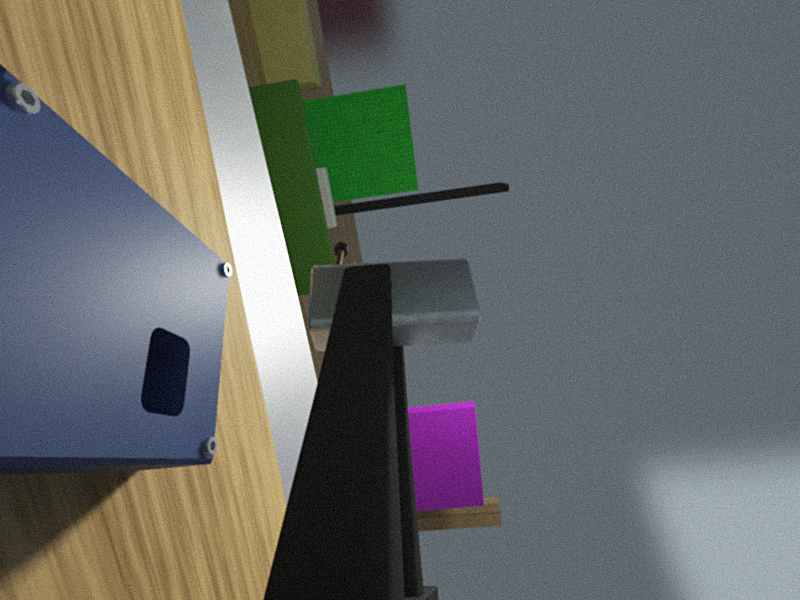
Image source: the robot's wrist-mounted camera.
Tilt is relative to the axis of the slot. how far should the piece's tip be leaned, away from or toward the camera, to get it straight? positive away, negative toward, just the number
+9°

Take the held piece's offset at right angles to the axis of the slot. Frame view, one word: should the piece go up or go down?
down

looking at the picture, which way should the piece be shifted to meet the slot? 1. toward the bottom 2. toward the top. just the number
1

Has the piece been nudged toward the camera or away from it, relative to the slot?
Away from it

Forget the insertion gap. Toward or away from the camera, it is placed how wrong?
Too far away from the camera

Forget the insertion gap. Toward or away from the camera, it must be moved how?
Toward the camera

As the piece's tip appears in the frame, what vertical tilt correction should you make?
Tip tilted down

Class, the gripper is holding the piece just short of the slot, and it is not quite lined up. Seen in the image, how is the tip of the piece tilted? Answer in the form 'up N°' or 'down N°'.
up 3°

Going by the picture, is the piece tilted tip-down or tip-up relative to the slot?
tip-up
